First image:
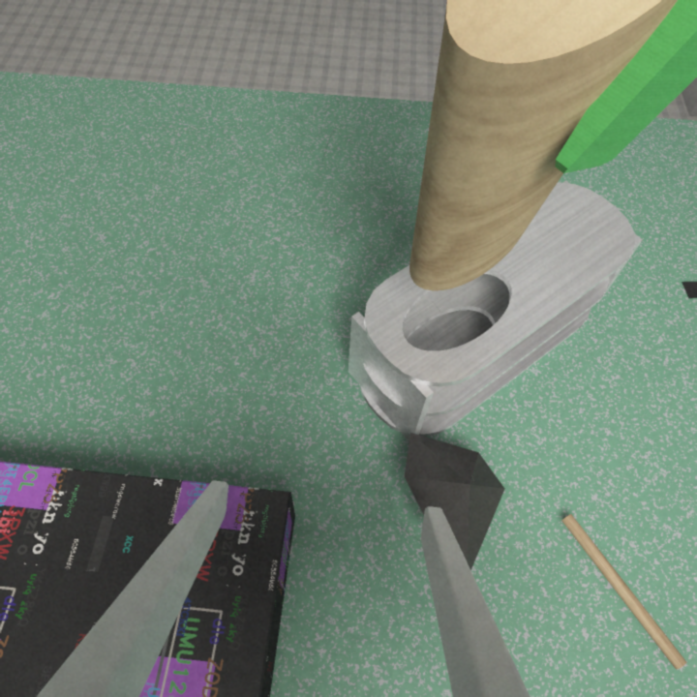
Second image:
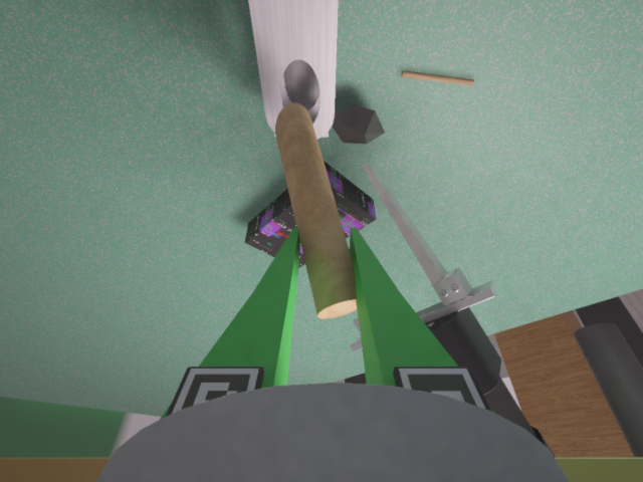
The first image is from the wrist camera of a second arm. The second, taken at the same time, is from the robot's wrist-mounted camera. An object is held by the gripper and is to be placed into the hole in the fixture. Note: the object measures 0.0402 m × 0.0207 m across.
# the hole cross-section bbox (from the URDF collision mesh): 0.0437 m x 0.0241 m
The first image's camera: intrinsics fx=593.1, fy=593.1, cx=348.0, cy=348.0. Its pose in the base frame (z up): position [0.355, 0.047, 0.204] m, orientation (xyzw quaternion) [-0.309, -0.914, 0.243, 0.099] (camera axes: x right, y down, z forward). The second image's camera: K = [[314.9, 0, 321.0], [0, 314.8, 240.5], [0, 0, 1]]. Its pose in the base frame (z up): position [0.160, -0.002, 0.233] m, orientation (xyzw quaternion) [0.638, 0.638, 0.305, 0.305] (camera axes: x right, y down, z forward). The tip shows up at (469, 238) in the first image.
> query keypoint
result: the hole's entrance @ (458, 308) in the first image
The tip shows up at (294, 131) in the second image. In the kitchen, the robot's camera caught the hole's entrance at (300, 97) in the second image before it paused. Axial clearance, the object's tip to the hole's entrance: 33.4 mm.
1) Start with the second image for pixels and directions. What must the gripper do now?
Swing the object's tail end 16° left and 15° towards the camera, pivoting on its tip. Move the object 2.1 mm right and 2.3 mm towards the camera. Then guide it straight in.
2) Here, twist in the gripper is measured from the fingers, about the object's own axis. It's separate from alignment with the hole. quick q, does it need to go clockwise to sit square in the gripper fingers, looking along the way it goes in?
no
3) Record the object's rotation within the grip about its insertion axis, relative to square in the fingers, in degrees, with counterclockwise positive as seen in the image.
-2°
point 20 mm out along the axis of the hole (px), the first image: (470, 270)
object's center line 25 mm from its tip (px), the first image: (484, 203)
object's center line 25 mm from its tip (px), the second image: (303, 168)
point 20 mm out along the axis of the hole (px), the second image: (299, 115)
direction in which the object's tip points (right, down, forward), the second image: [-0.23, -0.91, 0.35]
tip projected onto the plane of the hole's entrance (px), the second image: (297, 100)
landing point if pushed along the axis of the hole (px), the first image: (448, 306)
